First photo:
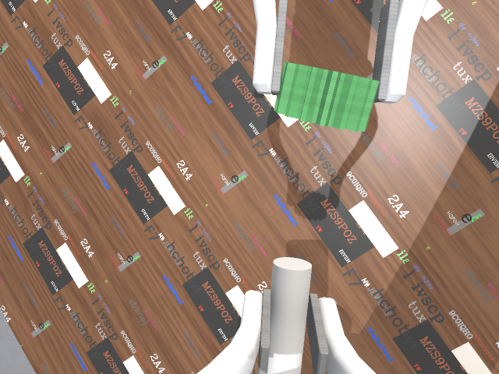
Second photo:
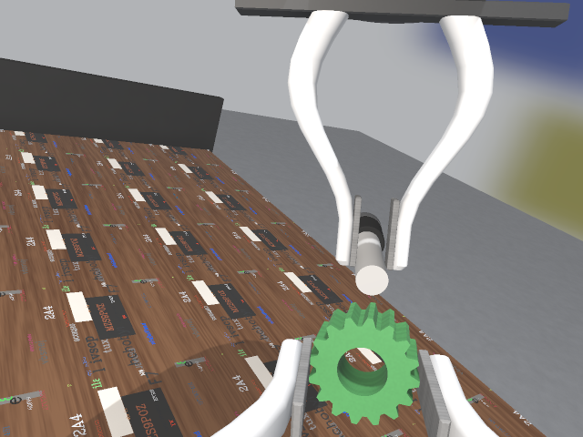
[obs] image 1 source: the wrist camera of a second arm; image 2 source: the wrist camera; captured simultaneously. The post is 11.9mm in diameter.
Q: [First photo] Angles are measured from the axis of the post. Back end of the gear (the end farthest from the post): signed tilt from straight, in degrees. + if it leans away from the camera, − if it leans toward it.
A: -8°
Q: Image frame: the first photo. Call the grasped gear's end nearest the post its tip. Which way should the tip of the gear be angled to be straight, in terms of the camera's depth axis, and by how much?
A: Toward the camera, 8°
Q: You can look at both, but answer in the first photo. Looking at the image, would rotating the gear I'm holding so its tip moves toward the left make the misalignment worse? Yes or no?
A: Yes
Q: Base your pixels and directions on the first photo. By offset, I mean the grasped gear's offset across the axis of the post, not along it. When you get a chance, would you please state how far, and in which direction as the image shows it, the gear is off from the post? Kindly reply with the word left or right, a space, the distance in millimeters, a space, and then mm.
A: right 3.7 mm
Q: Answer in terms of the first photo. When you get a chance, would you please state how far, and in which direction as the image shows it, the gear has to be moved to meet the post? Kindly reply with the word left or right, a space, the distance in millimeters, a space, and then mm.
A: left 3.7 mm
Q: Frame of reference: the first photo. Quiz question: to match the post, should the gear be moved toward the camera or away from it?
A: Toward it
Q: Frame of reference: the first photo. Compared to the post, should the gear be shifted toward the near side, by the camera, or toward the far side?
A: Toward the near side, 2.9 mm.
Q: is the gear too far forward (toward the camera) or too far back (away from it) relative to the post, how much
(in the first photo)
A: too far back, 2.9 mm
